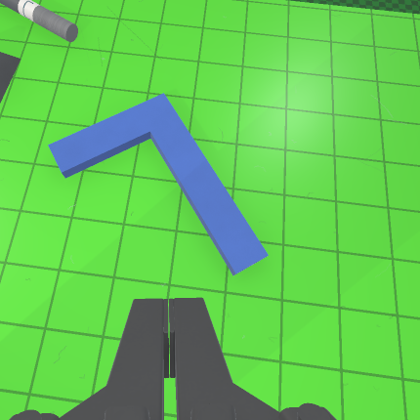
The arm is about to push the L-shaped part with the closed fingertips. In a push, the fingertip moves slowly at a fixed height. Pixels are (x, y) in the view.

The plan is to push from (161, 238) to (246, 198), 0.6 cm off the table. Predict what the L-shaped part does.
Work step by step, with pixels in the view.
In the view, it goes mostly right.
The center of mass is at (164, 165).
The push's line passes below the center of mass.
Pushing right, below the center of mass, turns it counterclockwise.
Answer: It slides, and turns counterclockwise by about 25° (seen from above).
